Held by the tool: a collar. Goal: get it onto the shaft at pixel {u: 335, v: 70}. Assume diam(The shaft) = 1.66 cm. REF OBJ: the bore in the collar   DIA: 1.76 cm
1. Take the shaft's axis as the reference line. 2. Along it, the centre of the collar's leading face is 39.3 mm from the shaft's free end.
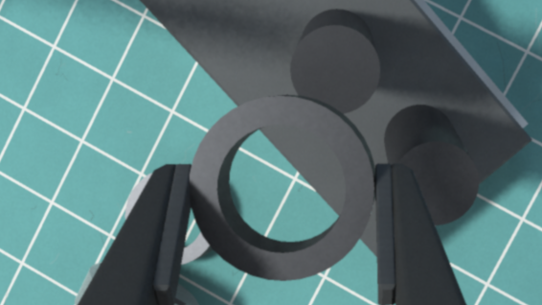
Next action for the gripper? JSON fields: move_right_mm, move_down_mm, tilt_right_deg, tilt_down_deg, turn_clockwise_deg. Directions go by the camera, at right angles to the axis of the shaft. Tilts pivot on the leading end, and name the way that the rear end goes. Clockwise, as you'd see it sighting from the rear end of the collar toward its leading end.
{"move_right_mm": 6.3, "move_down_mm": -10.7, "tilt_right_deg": 4, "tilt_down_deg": 9, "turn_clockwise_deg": 0}
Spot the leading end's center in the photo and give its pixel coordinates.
[289, 181]
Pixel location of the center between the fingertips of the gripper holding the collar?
[284, 172]
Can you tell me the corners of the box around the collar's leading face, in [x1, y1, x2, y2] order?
[203, 94, 376, 267]
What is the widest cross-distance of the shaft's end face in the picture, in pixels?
90
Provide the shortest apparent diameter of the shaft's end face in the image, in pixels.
88
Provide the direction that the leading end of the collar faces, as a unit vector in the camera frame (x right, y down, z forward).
[0.03, -0.08, 1.00]
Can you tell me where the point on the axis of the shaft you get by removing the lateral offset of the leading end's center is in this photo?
[332, 109]
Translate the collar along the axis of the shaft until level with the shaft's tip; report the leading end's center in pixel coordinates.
[302, 127]
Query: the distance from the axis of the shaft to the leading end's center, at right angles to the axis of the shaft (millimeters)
12.4
